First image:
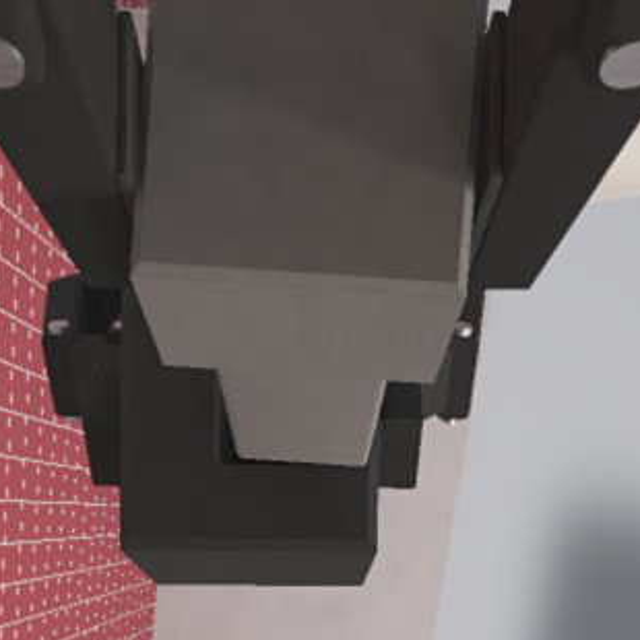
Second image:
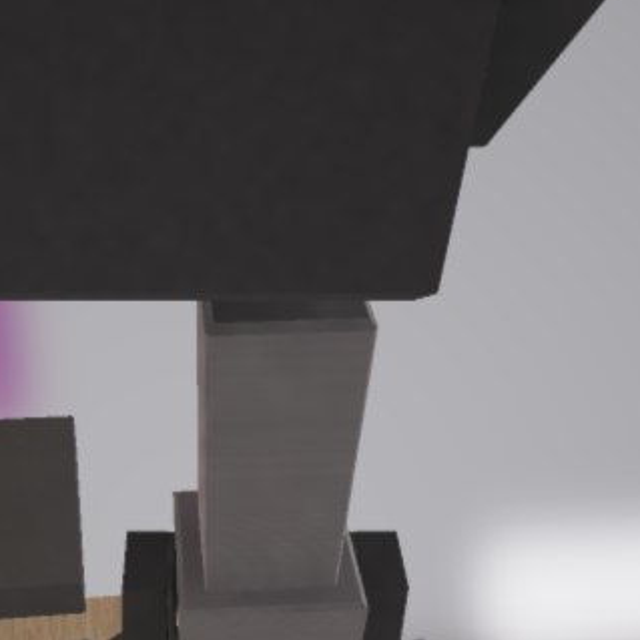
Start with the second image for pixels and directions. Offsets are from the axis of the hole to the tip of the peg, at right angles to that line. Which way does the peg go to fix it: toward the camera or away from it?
Toward the camera, 4 mm.

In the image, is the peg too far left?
No

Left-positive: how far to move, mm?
4 mm

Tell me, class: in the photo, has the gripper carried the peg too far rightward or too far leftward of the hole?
It has carried it too far rightward.
